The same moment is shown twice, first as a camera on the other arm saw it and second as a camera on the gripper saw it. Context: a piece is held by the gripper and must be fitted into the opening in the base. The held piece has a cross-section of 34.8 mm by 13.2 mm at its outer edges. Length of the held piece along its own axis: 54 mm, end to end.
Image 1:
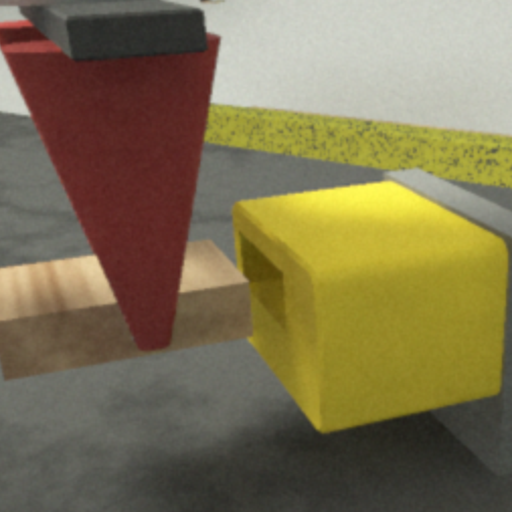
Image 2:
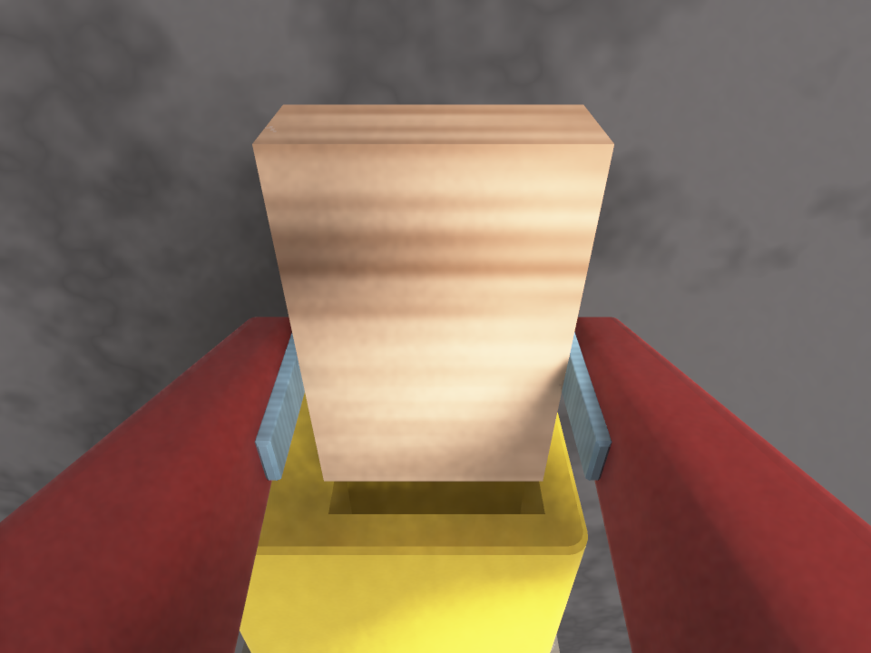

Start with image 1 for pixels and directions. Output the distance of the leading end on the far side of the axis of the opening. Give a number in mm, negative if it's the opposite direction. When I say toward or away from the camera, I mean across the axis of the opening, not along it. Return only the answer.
0

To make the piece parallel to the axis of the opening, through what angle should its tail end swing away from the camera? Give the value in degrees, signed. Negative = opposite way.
0

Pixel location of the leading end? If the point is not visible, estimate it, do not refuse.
(230, 285)

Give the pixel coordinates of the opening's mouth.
(261, 278)

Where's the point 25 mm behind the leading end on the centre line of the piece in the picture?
(125, 301)

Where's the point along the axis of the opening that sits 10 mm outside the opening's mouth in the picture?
(221, 285)

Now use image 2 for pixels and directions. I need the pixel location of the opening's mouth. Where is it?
(436, 477)

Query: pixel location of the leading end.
(433, 447)

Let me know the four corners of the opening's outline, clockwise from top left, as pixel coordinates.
(340, 444), (532, 444), (545, 514), (328, 514)

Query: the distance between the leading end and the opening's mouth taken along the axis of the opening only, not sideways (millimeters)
8

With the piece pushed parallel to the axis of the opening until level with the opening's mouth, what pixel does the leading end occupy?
(433, 476)

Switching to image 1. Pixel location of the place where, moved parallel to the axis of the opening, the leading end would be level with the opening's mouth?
(262, 280)
